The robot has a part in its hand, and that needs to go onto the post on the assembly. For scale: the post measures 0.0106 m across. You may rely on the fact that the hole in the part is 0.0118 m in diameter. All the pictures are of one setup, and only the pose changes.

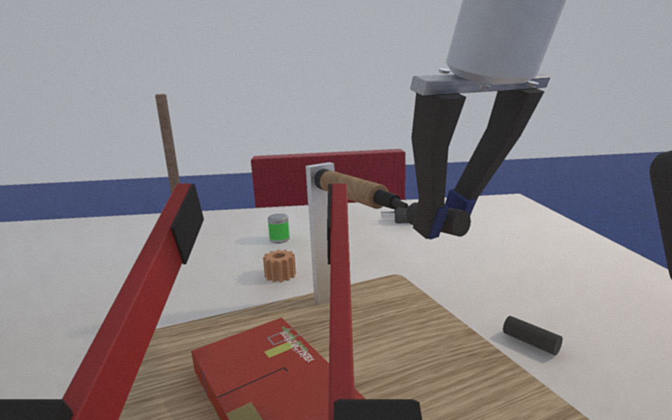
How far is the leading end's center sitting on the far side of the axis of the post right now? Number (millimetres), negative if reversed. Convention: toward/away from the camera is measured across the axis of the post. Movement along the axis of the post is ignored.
3.1

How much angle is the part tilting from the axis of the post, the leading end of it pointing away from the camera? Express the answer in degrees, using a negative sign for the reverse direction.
4

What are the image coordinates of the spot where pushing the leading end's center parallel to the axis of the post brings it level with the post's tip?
(408, 211)

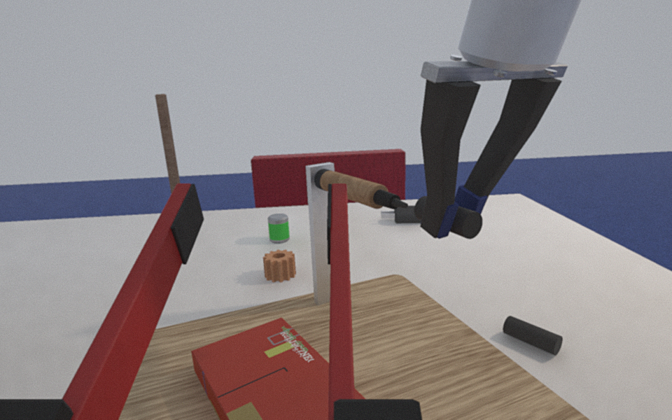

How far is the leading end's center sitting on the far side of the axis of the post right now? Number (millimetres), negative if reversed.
-3.4

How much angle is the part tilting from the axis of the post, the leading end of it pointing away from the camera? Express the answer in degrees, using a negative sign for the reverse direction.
3

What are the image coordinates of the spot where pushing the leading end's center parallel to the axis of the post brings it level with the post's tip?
(403, 201)

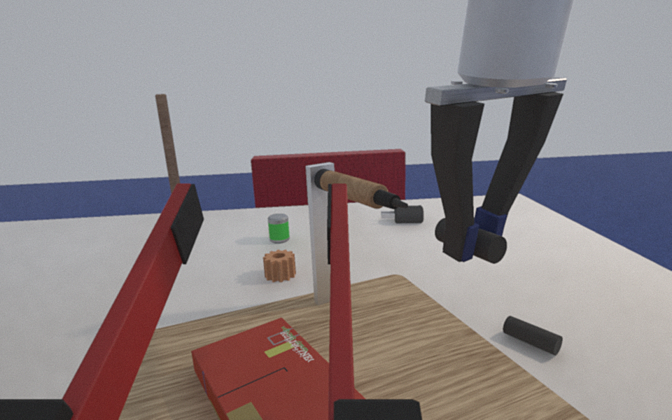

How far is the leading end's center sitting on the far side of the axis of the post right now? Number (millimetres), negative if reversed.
5.8

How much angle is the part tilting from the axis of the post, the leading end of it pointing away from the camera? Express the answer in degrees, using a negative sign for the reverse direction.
3

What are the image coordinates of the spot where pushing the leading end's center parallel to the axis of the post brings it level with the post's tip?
(409, 217)

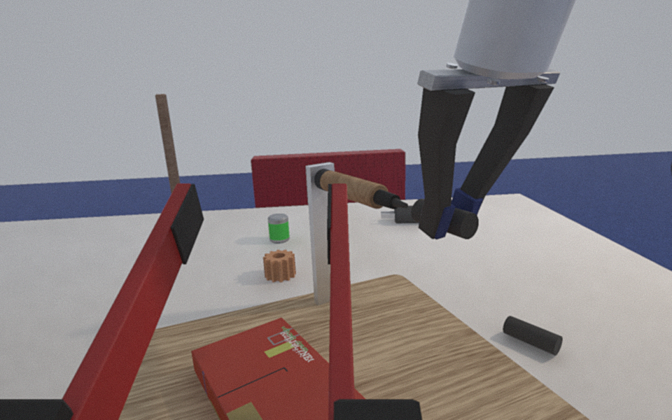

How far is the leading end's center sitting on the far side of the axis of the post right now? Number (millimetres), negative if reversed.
0.0

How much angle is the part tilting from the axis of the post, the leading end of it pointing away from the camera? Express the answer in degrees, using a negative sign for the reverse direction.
0

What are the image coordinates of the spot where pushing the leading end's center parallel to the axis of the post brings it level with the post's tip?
(406, 205)

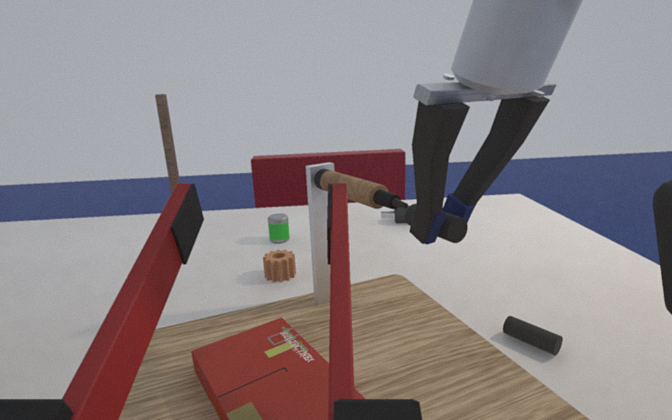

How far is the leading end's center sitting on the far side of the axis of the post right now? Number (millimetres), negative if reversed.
2.3

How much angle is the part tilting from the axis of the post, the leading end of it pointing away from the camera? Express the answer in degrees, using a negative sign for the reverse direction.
6

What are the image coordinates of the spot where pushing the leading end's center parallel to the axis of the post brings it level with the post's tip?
(406, 212)

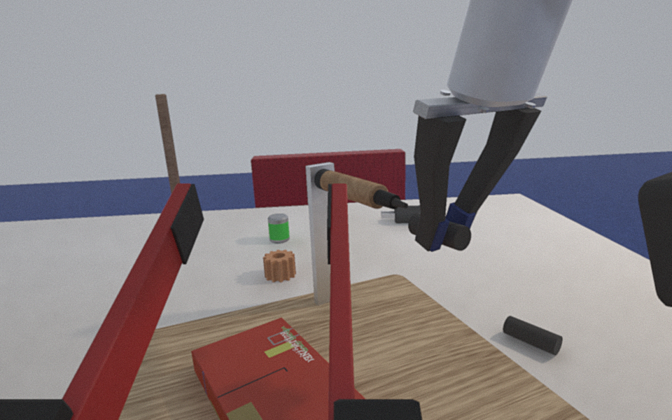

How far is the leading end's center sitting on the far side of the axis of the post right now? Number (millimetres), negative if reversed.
10.8

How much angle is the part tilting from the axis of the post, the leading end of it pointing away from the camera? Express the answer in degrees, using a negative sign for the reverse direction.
1

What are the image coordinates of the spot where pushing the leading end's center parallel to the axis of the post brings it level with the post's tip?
(413, 222)

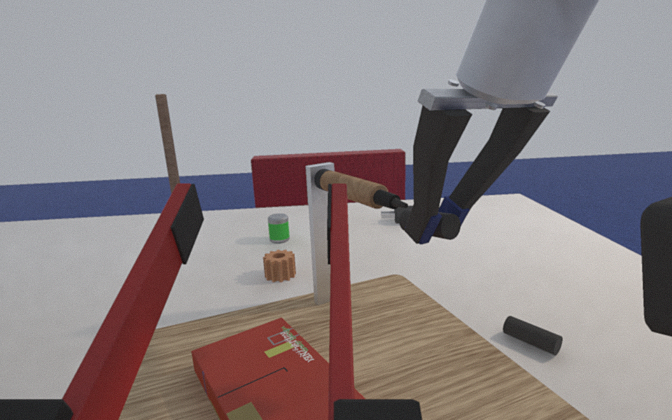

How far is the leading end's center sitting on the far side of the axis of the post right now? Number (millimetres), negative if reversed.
4.2

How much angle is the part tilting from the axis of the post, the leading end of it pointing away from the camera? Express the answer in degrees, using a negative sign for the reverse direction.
7

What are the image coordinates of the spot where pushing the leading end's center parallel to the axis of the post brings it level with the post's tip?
(406, 219)

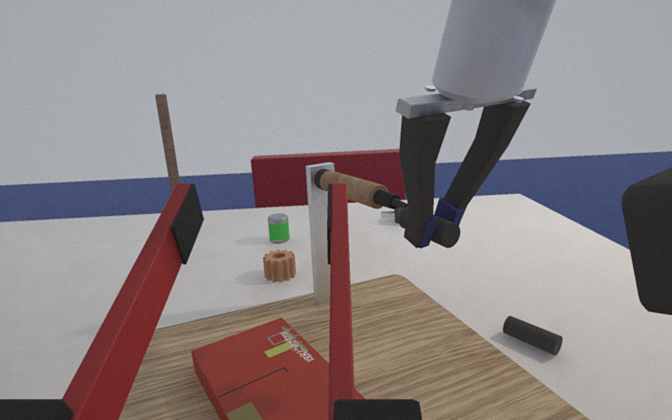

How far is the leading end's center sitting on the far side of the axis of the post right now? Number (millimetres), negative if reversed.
3.6

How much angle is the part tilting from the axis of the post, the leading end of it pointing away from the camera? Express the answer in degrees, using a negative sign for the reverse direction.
1

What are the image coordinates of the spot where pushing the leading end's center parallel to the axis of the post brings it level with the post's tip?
(406, 217)
